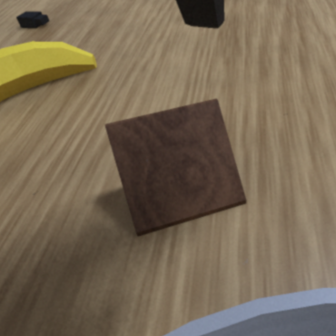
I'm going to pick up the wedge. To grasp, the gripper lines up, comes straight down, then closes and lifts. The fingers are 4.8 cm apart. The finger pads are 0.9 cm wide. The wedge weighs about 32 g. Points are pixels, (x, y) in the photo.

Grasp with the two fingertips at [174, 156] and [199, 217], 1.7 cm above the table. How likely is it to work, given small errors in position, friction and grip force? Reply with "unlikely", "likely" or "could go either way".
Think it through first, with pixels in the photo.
Way in: a finger hits the wedge at [172, 113].
Answer: unlikely
